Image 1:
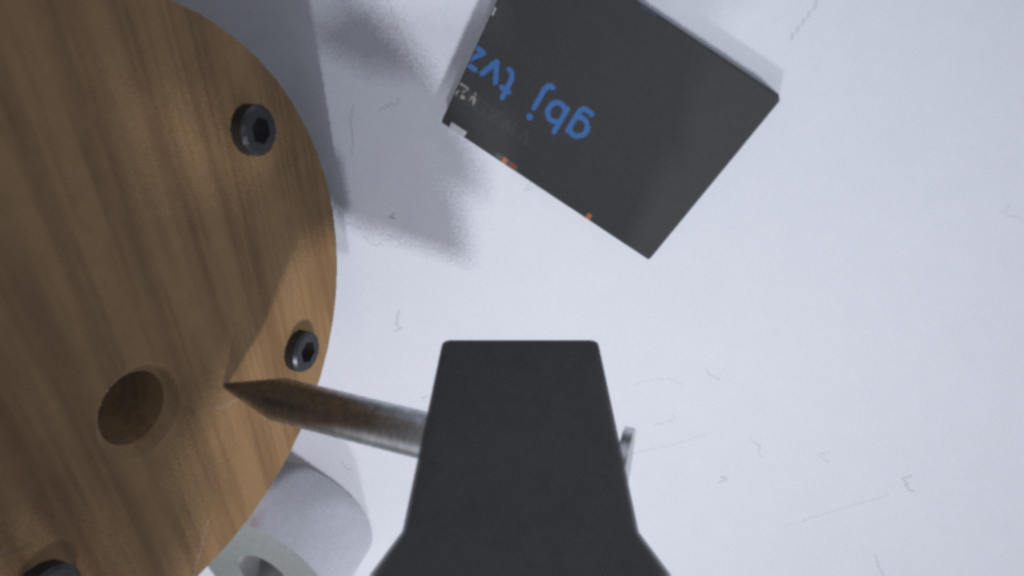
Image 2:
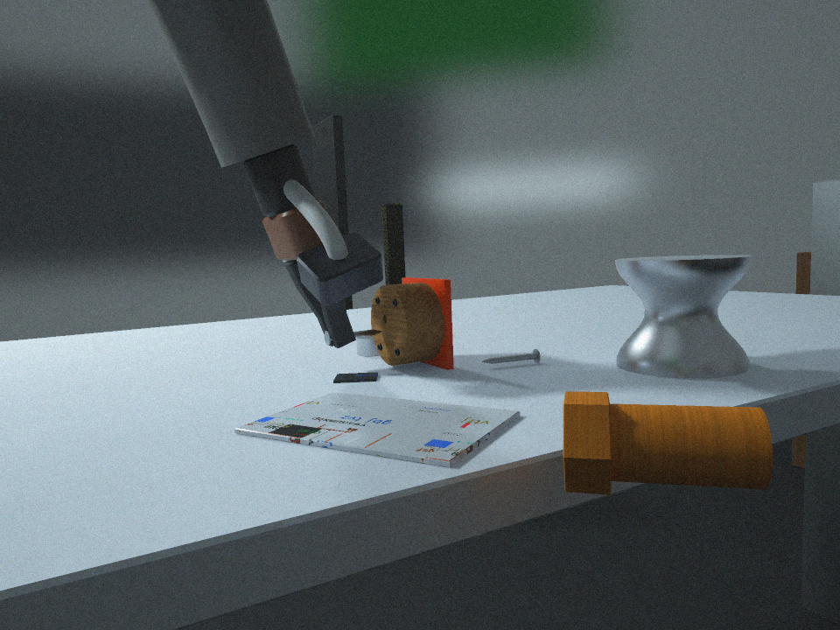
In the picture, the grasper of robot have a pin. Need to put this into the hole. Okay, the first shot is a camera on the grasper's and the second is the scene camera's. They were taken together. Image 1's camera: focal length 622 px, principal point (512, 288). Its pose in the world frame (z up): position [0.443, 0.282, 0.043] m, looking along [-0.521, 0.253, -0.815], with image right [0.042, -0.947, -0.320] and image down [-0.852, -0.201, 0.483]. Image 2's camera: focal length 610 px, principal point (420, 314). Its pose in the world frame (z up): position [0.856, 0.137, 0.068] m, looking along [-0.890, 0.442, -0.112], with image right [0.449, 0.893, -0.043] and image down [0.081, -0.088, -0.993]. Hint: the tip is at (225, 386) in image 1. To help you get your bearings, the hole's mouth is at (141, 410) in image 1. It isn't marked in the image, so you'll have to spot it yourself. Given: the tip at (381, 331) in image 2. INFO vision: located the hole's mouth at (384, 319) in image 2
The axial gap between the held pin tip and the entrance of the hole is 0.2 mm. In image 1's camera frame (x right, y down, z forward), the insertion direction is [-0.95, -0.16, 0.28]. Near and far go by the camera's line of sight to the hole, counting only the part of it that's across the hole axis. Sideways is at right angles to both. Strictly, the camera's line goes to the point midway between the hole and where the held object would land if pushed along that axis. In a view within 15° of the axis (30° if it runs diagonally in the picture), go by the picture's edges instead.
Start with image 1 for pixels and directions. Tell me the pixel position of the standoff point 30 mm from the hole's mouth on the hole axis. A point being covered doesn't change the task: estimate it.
(402, 481)
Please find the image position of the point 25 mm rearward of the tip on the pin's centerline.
(412, 432)
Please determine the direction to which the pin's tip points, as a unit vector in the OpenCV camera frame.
[-0.95, -0.16, 0.28]
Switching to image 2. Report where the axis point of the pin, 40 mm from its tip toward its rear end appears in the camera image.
(336, 336)
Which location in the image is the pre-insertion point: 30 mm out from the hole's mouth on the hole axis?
(350, 322)
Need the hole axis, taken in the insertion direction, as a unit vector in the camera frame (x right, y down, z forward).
[0.87, -0.09, 0.48]
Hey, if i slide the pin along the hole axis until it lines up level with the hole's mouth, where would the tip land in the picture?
(382, 331)
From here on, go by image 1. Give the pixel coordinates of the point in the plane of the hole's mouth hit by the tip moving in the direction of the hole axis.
(224, 385)
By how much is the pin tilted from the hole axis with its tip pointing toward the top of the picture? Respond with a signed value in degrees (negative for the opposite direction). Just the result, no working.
0
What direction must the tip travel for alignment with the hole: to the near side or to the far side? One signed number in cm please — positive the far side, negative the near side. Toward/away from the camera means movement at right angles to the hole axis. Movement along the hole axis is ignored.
-1.07
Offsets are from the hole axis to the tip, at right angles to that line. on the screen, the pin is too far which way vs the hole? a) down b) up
b
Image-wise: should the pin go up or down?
Down
